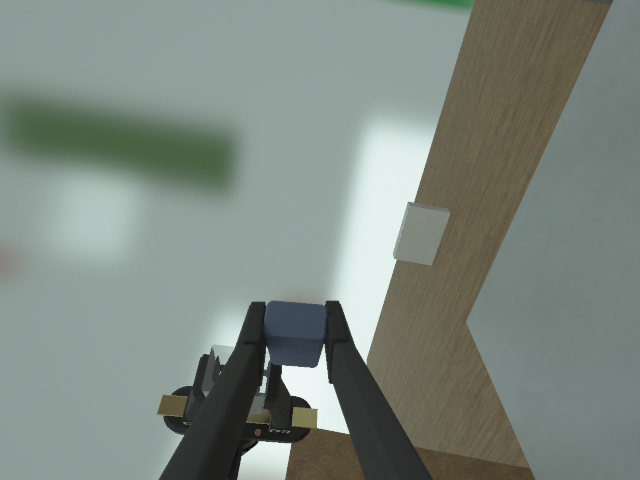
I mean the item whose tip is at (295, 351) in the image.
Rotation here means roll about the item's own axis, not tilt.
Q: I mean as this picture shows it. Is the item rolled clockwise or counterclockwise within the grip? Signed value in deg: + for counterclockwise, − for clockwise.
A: -6

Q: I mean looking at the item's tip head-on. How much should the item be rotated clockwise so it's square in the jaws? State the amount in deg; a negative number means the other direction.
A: 6

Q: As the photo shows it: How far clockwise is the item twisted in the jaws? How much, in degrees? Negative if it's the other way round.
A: 6
